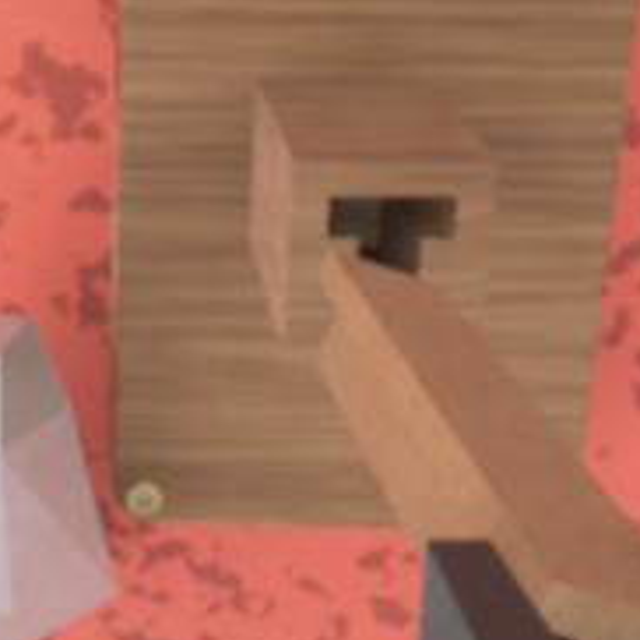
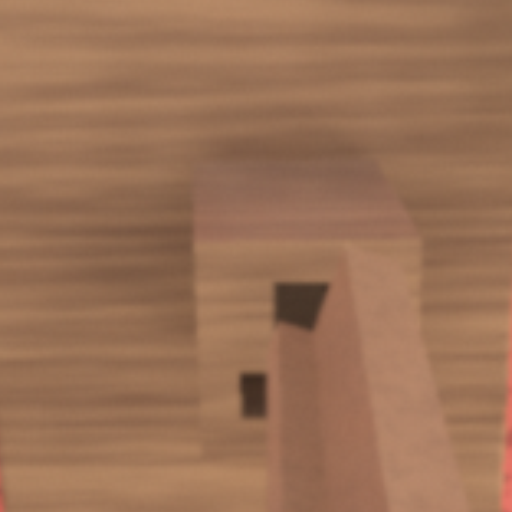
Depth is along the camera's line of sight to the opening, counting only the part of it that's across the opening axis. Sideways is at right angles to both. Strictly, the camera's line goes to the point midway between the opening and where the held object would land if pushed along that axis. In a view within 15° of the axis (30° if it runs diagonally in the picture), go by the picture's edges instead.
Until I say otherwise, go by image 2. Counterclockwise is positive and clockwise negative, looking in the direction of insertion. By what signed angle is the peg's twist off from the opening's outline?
-19°
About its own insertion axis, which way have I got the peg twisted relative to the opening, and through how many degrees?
Clockwise, through 19 degrees.
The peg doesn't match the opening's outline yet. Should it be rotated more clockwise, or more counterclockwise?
It should be rotated more counterclockwise.
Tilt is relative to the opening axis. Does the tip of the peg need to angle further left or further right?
Further left
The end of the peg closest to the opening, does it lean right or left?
It leans right.
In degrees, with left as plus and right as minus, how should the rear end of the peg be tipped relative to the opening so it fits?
-3°
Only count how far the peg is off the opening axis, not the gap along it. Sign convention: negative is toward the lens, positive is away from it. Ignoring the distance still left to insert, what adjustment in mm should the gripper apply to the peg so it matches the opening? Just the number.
4.7
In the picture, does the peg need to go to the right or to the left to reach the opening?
It needs to go to the left.
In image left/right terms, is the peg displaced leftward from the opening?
No
